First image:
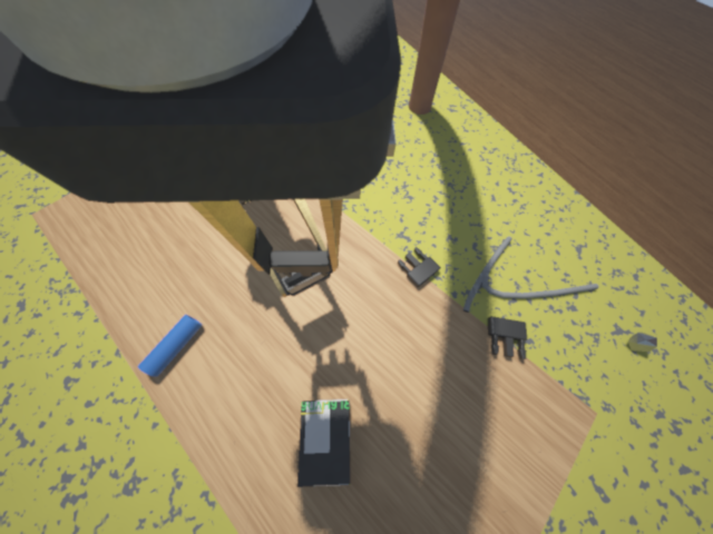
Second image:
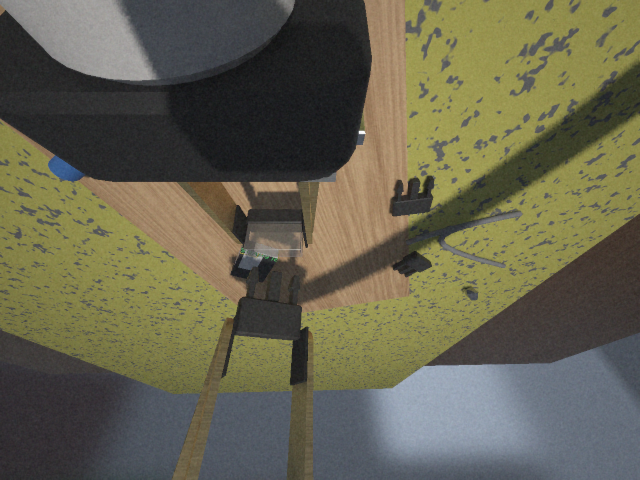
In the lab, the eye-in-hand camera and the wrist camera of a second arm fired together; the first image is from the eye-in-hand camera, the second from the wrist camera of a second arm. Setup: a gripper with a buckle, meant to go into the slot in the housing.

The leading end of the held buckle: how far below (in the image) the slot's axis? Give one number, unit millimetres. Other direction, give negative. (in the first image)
1
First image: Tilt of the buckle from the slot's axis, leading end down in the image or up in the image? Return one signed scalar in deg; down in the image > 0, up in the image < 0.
1
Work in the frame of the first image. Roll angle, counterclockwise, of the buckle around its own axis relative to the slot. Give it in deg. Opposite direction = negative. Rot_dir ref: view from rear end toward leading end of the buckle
-28
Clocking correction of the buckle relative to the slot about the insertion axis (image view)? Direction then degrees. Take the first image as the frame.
CCW 28 deg
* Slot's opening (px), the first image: (305, 274)
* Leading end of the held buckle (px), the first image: (307, 271)
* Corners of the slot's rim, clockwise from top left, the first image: (283, 279), (322, 259), (327, 268), (288, 288)
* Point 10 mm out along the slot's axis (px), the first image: (304, 271)
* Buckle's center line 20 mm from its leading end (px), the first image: (304, 265)
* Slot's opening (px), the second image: (273, 253)
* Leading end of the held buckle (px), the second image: (275, 273)
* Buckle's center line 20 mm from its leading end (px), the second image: (271, 302)
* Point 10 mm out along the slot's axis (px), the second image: (272, 266)
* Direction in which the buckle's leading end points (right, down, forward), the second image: [0.02, -0.86, 0.51]
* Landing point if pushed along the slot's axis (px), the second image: (277, 254)
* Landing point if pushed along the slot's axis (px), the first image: (308, 275)
